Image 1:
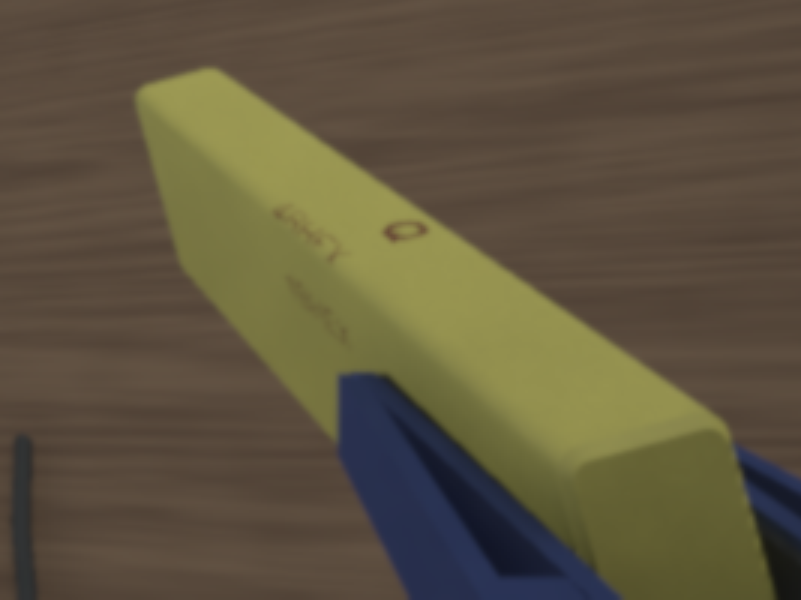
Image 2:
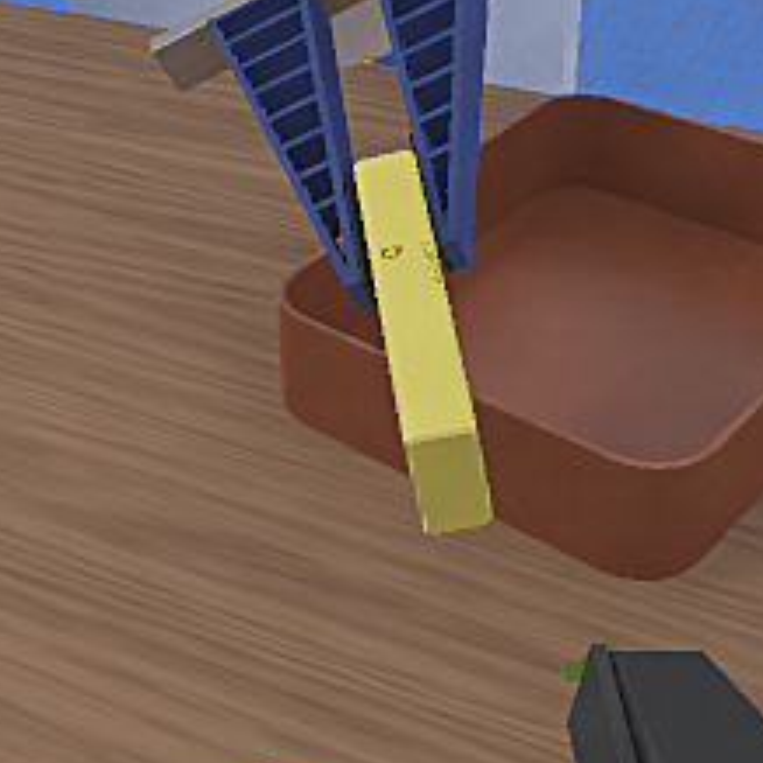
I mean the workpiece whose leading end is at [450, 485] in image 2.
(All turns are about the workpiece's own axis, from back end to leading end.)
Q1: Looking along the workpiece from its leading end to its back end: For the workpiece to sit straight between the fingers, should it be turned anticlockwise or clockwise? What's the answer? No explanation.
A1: anticlockwise
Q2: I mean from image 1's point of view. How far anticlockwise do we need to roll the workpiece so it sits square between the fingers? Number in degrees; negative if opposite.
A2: -15.5
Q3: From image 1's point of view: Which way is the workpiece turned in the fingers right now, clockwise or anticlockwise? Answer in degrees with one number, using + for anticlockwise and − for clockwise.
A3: 15.5
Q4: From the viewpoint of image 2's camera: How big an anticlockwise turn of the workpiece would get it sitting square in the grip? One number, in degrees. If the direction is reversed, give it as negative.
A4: 15.5
